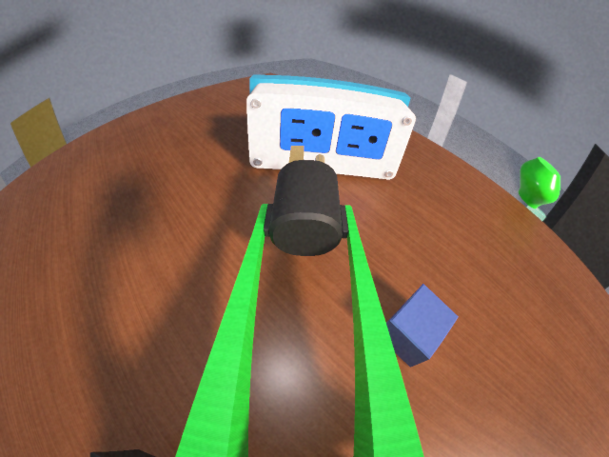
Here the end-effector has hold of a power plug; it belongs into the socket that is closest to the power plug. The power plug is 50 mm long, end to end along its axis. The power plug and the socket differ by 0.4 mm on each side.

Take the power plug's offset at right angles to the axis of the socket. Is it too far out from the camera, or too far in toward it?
Too far out from the camera, 2 mm.

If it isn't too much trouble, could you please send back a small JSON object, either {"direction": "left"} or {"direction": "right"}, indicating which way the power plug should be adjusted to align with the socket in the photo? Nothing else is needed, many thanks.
{"direction": "left"}

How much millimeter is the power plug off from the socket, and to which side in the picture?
1 mm to the right

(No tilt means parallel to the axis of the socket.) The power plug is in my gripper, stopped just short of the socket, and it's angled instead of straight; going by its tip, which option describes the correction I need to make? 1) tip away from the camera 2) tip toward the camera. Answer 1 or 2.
1

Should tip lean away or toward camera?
away

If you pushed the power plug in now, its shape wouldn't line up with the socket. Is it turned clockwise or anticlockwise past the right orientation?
It's turned anticlockwise past it.
